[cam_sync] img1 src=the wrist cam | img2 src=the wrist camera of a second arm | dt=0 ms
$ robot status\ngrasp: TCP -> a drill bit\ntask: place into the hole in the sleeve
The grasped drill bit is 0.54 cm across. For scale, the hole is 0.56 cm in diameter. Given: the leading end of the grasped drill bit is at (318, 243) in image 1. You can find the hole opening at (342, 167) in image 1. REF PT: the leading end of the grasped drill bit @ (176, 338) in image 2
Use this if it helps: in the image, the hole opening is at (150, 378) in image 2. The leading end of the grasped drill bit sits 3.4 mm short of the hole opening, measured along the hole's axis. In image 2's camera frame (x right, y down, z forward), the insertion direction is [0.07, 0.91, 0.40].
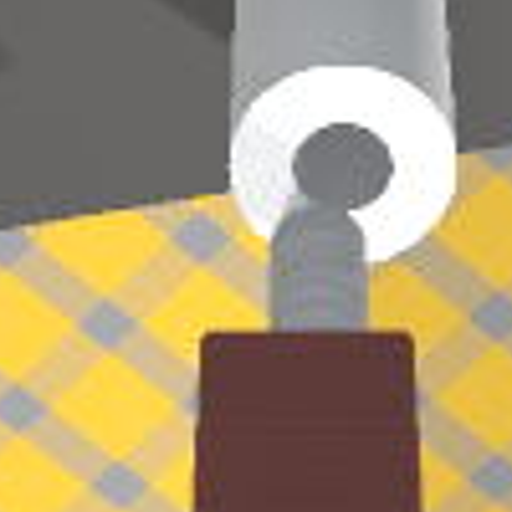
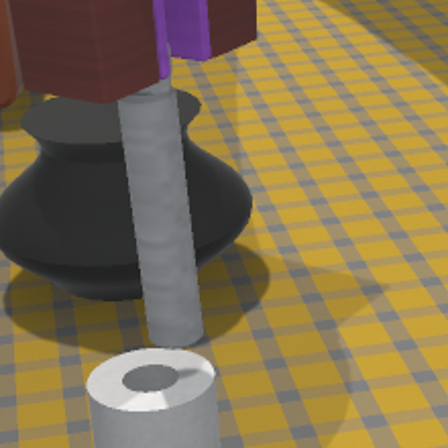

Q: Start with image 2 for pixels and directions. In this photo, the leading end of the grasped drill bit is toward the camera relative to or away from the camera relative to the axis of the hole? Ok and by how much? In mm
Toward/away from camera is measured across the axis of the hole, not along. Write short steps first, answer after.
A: Image 2: leading end at (176, 338), hole at (150, 378)
Image 1: leading end at (318, 243), hole at (342, 167)
Let g be the gap along the axis, d the offset away from image 2's camera, and s the offset to the right in image 2
s ≈ 3.0 mm
In image 2 it looks 3.6 mm out along the axis: 0.88 g + 0.48 d - 0.01 s = 3.6
In image 1 it looks -1.4 mm across the axis (right is positive): 0.66 d - 0.75 s = -1.4
Solving: g = 3.4 mm, d = 1.3 mm
Answer: away, 1.3 mm

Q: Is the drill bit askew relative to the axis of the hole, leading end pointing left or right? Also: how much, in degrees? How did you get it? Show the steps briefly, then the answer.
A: Leading end at (176, 338)
20 mm back along its center line: (153, 150)
If it were straight, that would be at (158, 148)
The difference has a component of 5.4 px left
At about 10.79 px/mm, that's 5.4 / 10.79 = 0.5 mm
Its tail end leans asin(0.5 / 20) = 1° that way, so its leading end points right
Answer: right, 1°

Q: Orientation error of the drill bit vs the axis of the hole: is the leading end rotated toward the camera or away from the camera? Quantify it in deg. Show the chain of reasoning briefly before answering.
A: If it were straight, the drill bit would be seen about 63° from end-on
It's seen about 61° from end-on
Its tail end leans 63 - 61 = 2° toward the camera, so its leading end points away from the camera
Answer: away, 2°
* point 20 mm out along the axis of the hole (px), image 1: (346, 359)
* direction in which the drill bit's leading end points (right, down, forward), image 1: [0.00, -0.54, 0.84]
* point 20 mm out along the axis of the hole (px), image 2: (130, 190)
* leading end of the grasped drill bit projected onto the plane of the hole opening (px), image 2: (179, 369)
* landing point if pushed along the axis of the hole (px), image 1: (317, 212)
